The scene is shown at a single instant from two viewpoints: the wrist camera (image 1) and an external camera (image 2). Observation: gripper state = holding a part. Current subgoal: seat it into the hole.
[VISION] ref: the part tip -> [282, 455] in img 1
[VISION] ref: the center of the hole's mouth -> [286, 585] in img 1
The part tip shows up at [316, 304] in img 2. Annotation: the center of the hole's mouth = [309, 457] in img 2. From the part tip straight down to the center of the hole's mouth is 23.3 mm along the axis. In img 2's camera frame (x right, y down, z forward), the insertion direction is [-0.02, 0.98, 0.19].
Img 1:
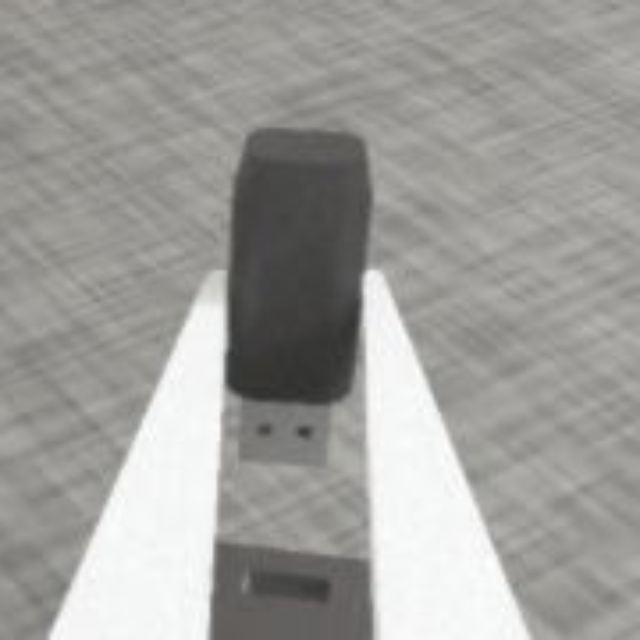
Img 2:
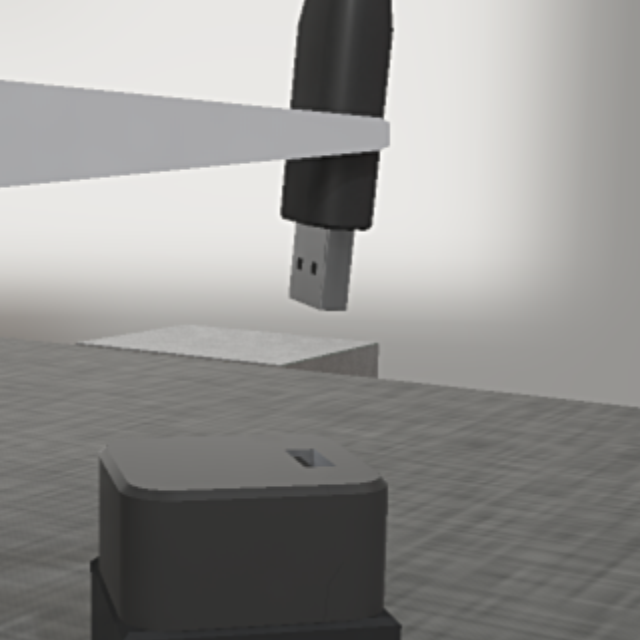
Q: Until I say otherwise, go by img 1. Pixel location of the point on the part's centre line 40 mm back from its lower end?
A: [302, 191]
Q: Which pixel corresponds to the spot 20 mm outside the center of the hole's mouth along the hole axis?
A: [288, 479]
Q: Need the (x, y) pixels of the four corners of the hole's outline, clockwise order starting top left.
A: [247, 568], [332, 579], [327, 603], [241, 592]
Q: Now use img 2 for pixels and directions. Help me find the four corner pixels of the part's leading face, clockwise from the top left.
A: [287, 297], [314, 298], [347, 311], [319, 310]
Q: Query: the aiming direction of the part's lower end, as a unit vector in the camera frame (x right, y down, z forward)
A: [-0.09, 0.97, 0.22]
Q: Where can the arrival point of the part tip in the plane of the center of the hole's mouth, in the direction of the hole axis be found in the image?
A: [312, 456]
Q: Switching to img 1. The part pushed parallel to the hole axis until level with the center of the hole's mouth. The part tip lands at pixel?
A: [280, 580]
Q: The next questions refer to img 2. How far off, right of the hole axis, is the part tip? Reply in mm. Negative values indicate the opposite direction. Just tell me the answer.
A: 0
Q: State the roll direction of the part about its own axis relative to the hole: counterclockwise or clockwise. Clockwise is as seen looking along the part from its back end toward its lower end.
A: counterclockwise
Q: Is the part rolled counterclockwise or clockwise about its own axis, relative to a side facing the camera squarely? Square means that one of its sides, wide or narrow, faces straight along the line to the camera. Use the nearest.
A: counterclockwise
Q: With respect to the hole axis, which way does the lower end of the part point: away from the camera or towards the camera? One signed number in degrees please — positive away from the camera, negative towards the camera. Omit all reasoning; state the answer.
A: 1
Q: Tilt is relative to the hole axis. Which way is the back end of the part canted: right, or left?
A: It's canted right.
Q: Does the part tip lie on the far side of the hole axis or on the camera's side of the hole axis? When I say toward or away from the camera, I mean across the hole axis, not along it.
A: far side
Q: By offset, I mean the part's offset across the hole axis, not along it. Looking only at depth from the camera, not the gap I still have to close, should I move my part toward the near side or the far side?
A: Toward the near side.
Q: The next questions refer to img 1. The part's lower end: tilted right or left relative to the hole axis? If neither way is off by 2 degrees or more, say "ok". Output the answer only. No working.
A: left
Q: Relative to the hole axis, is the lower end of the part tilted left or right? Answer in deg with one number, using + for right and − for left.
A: -3
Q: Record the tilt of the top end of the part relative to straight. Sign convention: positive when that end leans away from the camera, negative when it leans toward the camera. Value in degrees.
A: 3°
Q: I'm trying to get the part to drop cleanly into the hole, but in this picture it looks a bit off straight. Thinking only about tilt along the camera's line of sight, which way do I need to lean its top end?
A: Toward the camera
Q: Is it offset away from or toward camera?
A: Away
